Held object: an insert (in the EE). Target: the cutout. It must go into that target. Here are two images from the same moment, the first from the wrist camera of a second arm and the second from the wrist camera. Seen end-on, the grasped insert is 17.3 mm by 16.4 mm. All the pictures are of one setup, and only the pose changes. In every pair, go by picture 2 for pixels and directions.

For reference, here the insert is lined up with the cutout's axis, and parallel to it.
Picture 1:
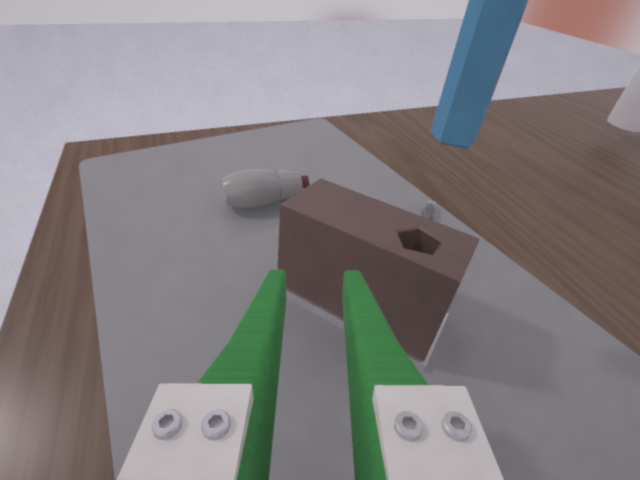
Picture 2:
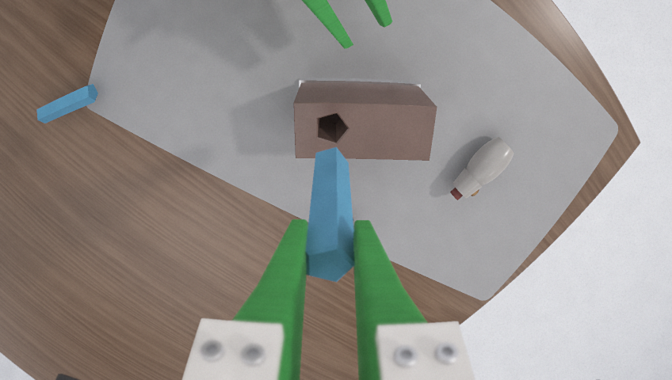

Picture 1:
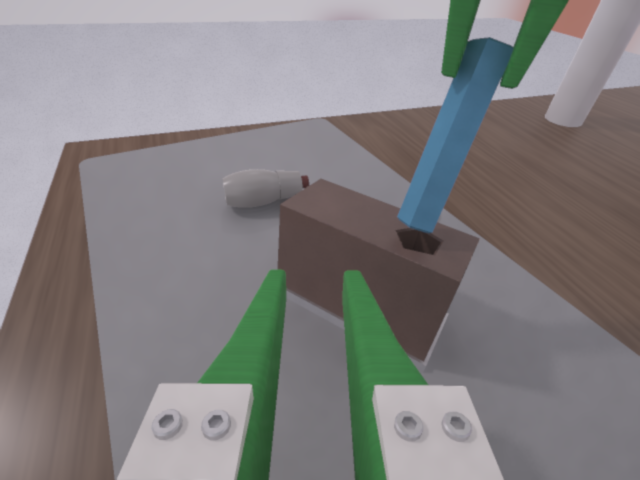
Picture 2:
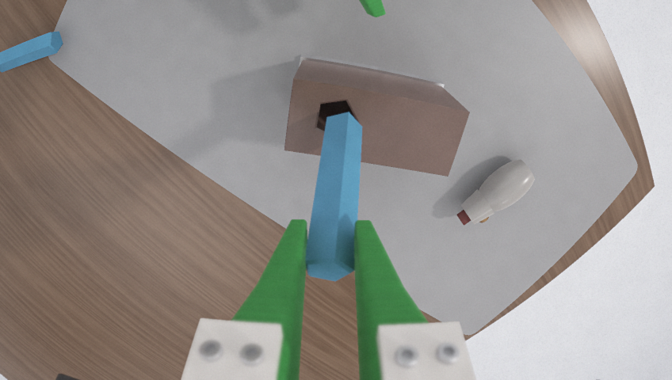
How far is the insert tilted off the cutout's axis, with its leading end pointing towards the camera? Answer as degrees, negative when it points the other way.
19
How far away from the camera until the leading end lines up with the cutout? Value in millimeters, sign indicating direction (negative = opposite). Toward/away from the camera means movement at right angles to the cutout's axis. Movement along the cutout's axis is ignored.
-1.0

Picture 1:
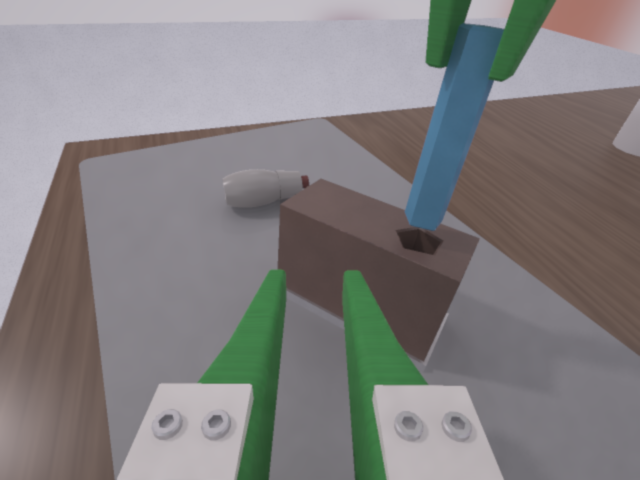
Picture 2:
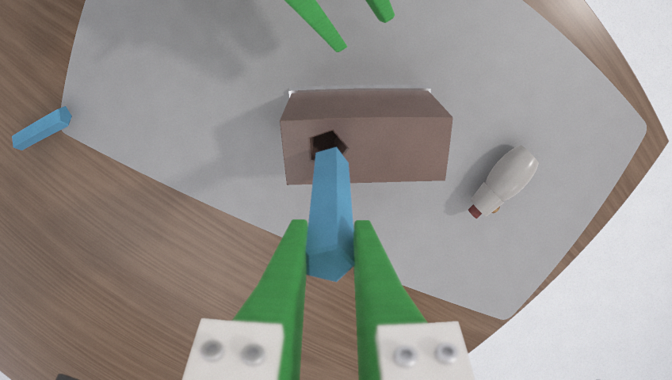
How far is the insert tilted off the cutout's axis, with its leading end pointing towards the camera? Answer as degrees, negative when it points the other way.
0
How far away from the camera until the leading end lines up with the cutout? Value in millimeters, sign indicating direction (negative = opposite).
-3.4

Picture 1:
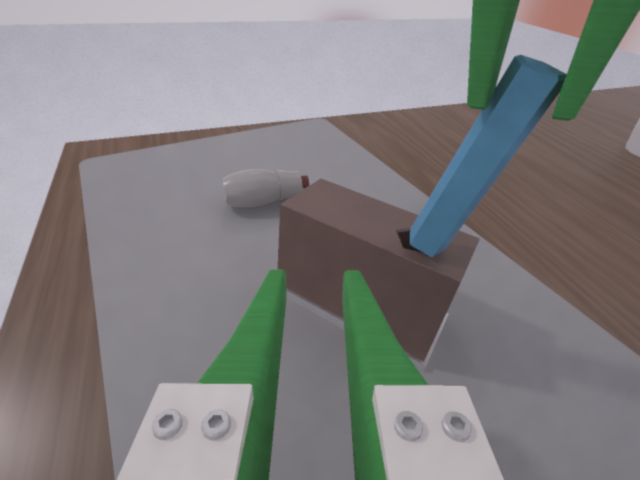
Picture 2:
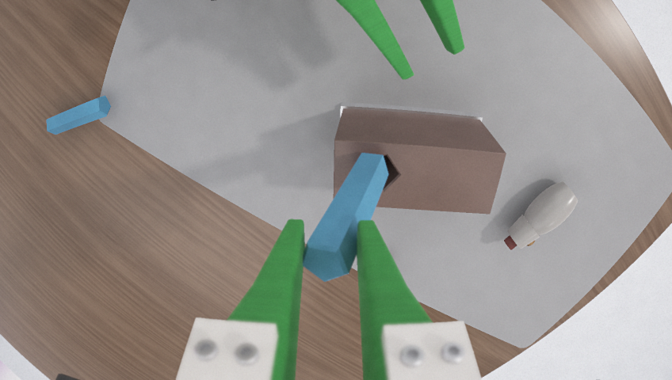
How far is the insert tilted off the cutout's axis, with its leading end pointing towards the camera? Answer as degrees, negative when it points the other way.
-1
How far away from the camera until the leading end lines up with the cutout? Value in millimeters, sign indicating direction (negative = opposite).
5.1

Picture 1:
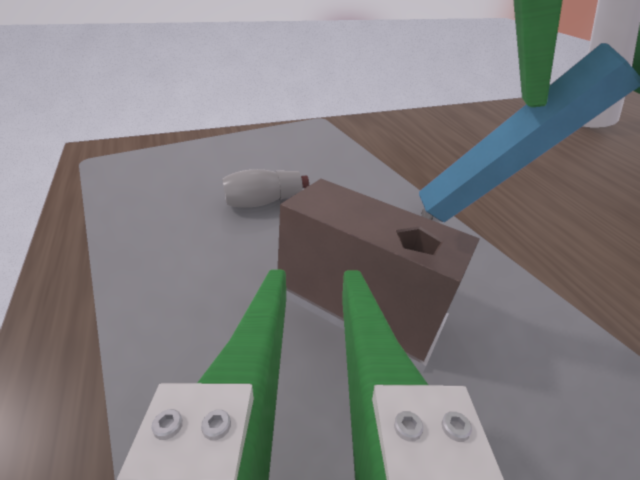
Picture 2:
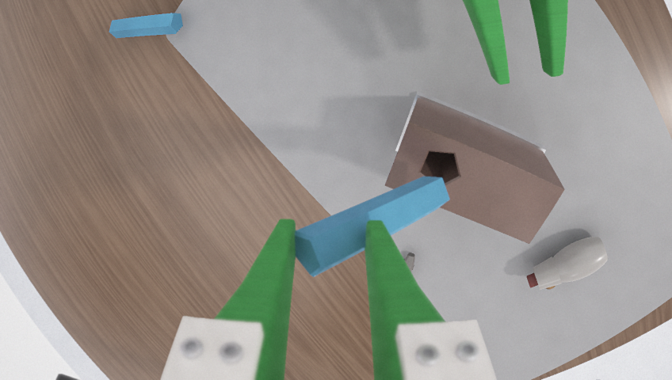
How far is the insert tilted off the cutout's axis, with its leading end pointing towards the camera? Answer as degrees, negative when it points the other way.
-5
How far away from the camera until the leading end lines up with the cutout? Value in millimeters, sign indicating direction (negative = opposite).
-5.0

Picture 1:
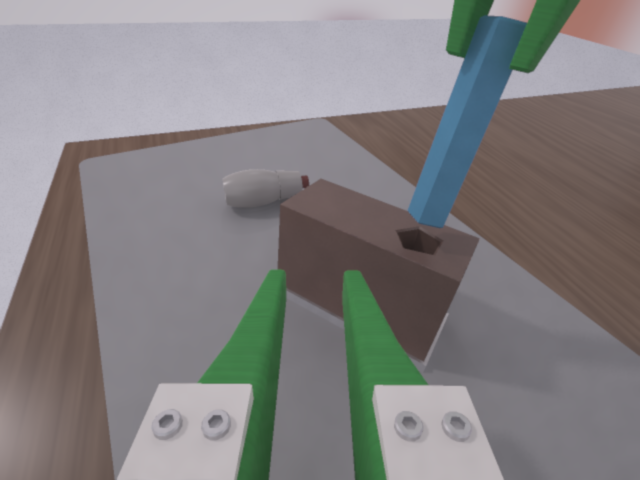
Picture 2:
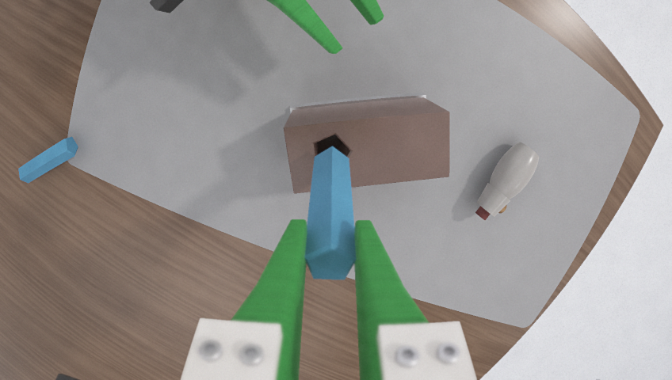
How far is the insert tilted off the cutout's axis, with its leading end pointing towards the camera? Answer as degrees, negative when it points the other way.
8
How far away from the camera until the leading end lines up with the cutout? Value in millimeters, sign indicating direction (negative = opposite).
-1.0
